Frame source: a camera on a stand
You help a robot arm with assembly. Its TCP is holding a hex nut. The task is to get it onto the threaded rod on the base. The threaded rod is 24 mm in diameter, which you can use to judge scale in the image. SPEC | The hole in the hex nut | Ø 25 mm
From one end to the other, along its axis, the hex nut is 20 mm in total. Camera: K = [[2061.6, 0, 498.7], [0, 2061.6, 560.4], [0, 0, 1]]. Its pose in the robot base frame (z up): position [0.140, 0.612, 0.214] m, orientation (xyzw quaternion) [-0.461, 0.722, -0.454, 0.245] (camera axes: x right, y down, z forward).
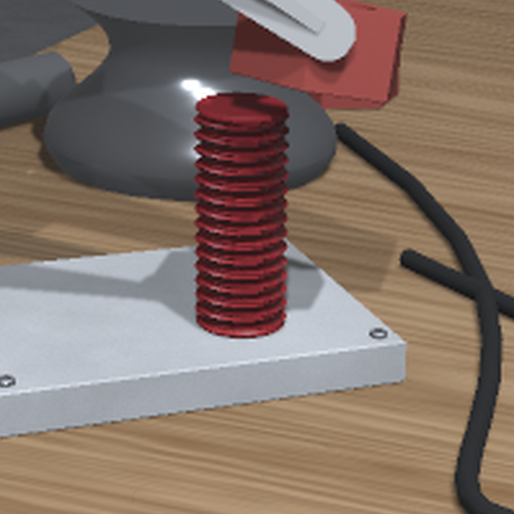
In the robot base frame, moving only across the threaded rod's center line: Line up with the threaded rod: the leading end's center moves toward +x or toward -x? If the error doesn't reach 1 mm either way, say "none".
+x

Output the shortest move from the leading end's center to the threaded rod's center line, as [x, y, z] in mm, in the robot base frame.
[10.6, 14.5, 0.0]

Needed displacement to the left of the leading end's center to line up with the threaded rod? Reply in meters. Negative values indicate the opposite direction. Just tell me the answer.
0.0174

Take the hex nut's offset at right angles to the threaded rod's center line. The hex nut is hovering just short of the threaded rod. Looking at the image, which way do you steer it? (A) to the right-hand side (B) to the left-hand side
B

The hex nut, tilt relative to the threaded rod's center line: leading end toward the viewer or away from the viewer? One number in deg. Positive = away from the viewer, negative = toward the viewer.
-9.3

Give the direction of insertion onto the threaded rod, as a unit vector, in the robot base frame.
[0.00, 0.00, -1.00]

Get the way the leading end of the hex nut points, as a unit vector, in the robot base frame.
[-0.10, 0.19, -0.98]

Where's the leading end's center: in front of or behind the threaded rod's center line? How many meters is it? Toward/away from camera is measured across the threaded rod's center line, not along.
Unclear from this view: somewhere between 0.0120 m in front and 0.0020 m in front. A closer look or another angle would help.

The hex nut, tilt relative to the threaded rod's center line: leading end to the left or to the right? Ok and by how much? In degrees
Left, 8.1°

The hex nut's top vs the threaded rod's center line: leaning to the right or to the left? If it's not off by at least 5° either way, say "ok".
Right

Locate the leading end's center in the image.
(313, 84)

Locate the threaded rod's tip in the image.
(242, 104)

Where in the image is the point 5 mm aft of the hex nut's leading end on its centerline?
(316, 63)

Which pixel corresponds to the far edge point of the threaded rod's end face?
(242, 92)

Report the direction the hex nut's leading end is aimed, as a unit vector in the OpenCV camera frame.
[-0.19, 0.93, 0.30]

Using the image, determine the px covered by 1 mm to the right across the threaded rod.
4.1

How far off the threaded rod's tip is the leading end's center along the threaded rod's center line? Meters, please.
0.0070 m

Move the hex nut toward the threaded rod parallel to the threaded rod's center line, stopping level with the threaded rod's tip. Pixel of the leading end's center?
(312, 112)

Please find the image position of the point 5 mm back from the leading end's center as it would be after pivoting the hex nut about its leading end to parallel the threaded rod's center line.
(313, 64)
